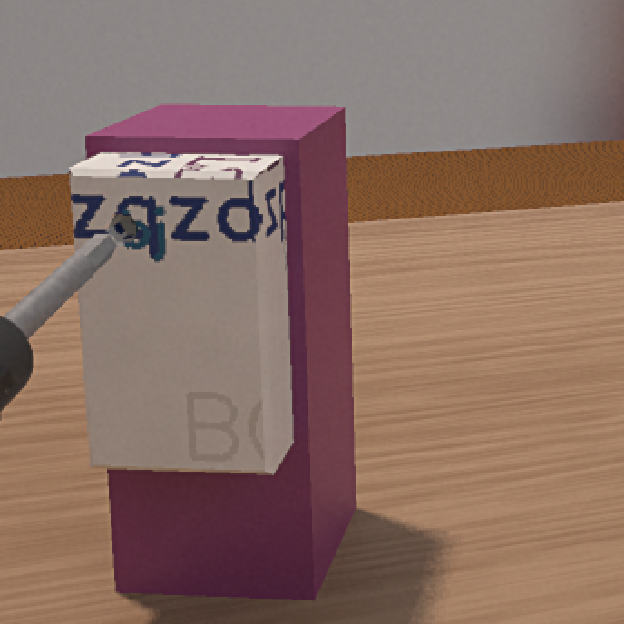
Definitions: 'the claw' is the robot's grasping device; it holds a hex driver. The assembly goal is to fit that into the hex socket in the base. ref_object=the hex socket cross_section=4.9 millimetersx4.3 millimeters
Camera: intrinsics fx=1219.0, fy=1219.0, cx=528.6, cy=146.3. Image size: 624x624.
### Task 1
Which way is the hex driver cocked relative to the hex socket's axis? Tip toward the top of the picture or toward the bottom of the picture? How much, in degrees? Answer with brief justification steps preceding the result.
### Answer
Tip at (104, 245)
30 mm back along its center line: (22, 321)
If it were straight, that would be at (4, 309)
The difference has a component of 12.2 px toward the bottom of the picture
At about 7.7 px/mm, that's 12.2 / 7.7 = 1.6 mm
Its rear end leans asin(1.6 / 30) = 3° that way, so its tip points toward the top of the picture
Answer: 3 degrees up

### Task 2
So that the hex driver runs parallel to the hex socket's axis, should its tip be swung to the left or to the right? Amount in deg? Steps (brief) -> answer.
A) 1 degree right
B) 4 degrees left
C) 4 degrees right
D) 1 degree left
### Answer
Tip at (104, 245)
30 mm back along its center line: (22, 321)
If it were straight, that would be at (4, 309)
The difference has a component of 16.8 px to the right
At about 7.76 px/mm, that's 16.8 / 7.76 = 2.2 mm
Its rear end leans asin(2.2 / 30) = 4° that way, so its tip points to the left
Answer: C

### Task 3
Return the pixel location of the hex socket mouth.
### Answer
(122, 229)

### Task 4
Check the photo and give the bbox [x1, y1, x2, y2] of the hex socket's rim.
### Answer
[107, 216, 137, 243]

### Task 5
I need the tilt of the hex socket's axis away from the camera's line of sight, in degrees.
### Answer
27

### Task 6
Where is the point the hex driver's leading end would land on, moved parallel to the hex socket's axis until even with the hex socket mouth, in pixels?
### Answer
(122, 233)
